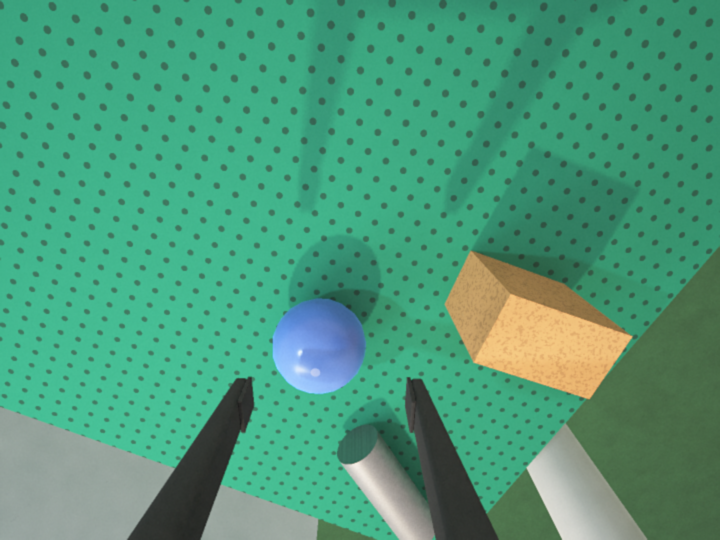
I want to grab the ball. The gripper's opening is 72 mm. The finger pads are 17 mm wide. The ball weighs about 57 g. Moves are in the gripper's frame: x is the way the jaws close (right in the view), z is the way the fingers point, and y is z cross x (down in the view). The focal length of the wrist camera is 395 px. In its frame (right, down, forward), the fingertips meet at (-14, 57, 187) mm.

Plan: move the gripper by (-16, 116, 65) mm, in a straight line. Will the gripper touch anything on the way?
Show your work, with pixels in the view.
Path of the gripper's tip: (329, 391) to (314, 466)
Height above the table: 84 mm to 19 mm
After 107 mm, a finger hits the steel rod at (369, 464).
Answer: Yes.
